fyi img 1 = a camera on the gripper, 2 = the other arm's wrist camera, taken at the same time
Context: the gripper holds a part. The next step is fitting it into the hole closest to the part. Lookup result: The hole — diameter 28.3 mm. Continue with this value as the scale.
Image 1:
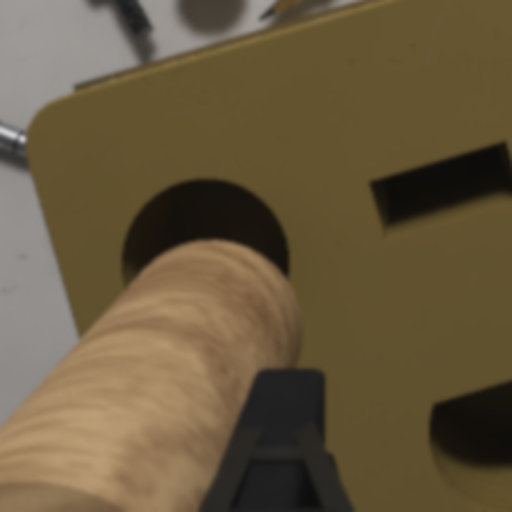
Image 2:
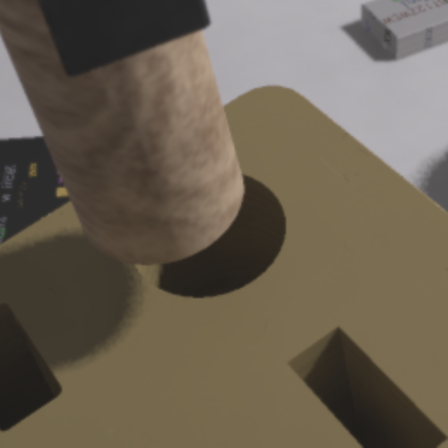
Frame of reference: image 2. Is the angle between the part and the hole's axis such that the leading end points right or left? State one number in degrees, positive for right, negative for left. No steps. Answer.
1
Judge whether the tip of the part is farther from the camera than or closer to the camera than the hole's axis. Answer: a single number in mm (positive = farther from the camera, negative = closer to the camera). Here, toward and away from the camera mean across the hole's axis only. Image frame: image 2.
-4.4
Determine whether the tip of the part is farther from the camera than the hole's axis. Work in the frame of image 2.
No
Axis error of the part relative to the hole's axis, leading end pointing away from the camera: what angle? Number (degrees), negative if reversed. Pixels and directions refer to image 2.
-1
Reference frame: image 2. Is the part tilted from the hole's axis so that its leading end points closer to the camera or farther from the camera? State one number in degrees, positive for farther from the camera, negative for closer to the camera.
-1
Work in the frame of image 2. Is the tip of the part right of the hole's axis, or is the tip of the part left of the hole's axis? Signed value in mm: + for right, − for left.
-5.8
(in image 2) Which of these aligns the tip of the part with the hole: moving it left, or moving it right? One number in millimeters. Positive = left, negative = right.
-5.8
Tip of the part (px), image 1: (211, 332)
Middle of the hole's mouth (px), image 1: (205, 262)
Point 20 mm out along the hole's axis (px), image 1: (180, 297)
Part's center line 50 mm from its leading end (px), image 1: (118, 494)
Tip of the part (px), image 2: (160, 196)
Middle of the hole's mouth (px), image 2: (206, 230)
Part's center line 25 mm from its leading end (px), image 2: (122, 88)
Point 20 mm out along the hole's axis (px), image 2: (184, 155)
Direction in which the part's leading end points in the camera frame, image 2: [0.26, 0.75, 0.61]
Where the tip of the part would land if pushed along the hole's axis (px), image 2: (180, 259)
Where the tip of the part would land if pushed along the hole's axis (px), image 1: (229, 299)
